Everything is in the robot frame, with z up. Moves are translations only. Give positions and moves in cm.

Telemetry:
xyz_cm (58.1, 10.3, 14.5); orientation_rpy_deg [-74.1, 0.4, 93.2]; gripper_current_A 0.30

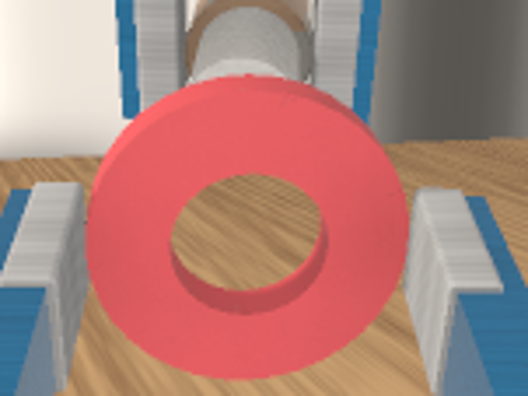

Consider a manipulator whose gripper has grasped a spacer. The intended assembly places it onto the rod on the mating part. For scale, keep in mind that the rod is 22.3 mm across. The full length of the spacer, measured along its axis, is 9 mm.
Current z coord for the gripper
14.5
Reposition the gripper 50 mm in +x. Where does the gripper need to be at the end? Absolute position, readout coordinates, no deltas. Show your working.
Now at (58.1, 10.3, 14.5)
Move by (5.0, 0.0, 0.0)
x: 58.1 + 5.0 = 63.1
y: 10.3 + 0.0 = 10.3
z: 14.5 + 0.0 = 14.5
Answer: (63.1, 10.3, 14.5)
